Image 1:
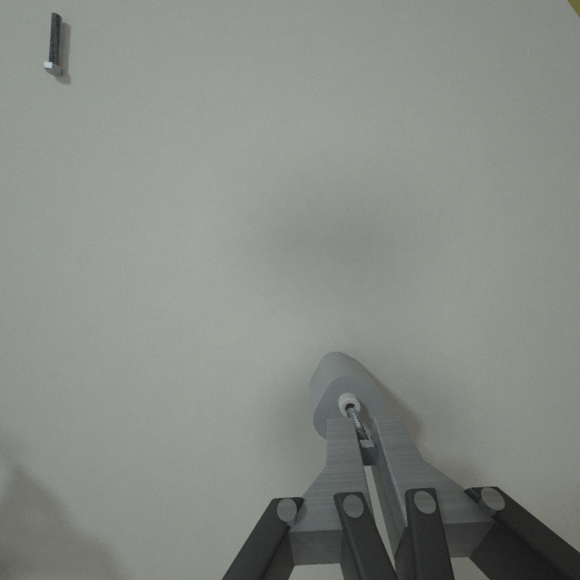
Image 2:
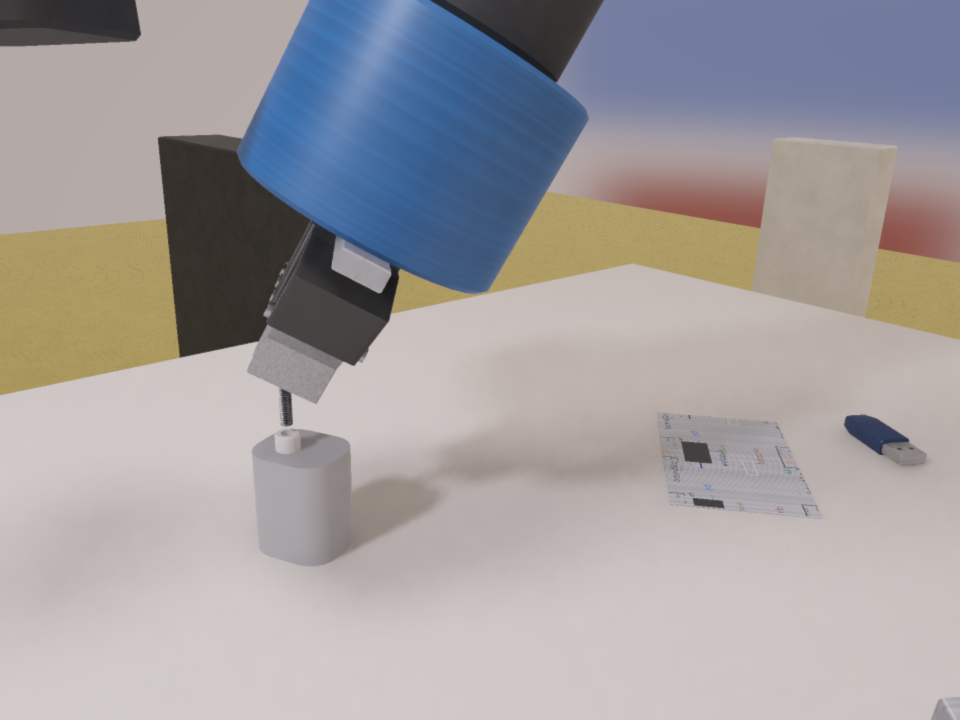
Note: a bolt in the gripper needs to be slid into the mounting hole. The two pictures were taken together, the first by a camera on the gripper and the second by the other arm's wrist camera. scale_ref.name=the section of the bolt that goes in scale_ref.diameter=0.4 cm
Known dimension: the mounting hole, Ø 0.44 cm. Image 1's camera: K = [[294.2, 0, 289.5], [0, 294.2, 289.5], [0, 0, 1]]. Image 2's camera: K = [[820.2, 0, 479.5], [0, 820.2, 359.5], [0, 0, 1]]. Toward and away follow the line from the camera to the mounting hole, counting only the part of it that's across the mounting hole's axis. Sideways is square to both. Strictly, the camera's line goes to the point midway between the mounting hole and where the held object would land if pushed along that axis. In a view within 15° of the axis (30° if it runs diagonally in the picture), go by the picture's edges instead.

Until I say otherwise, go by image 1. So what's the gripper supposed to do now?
It's lined up and straight, so slide it straight in.
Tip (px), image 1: (351, 412)
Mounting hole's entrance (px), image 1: (350, 408)
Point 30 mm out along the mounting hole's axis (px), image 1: (370, 458)
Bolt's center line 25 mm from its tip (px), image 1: (367, 453)
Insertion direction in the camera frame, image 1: [0.02, -0.07, 1.00]
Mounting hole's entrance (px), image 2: (287, 432)
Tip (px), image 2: (286, 424)
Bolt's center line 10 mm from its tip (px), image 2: (285, 394)
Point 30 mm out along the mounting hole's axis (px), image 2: (282, 342)
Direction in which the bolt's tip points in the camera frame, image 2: [-0.03, 0.94, 0.34]
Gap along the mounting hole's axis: 3 mm
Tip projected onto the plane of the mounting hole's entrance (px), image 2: (287, 433)
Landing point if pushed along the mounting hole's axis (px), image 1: (350, 408)
